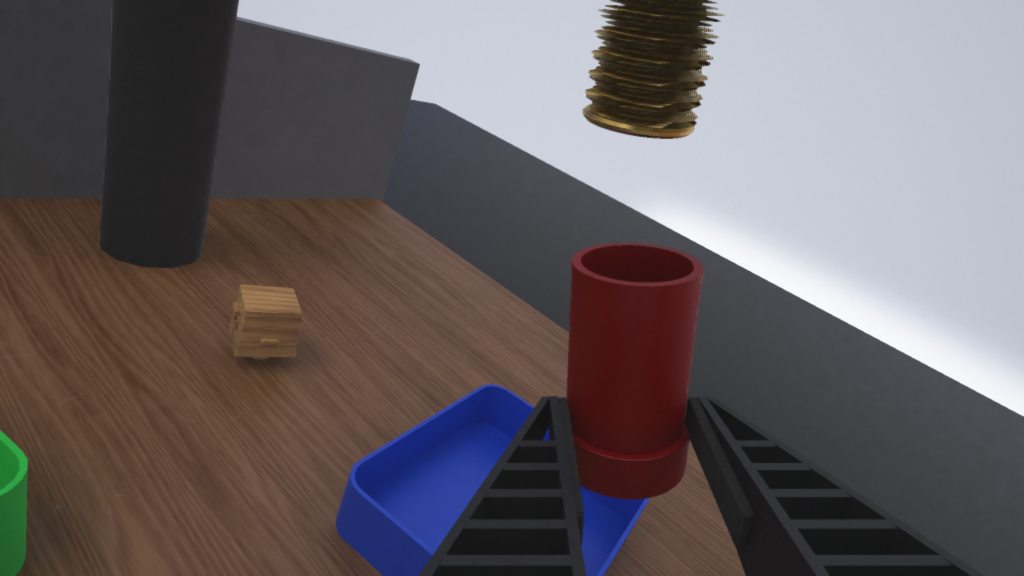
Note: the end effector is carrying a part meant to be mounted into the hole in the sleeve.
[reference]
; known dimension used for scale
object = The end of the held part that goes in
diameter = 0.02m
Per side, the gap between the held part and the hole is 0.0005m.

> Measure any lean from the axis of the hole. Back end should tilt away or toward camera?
away
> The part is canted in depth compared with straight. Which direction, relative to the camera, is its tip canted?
Away from the camera
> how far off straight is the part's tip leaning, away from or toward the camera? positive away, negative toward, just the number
+6°
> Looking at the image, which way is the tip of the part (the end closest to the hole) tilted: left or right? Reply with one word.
left
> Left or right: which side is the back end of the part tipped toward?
Right
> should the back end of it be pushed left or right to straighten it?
left
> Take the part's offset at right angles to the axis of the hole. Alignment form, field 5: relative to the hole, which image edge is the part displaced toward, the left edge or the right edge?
Left edge
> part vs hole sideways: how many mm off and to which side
1.8 mm, left
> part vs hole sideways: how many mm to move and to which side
1.8 mm, right
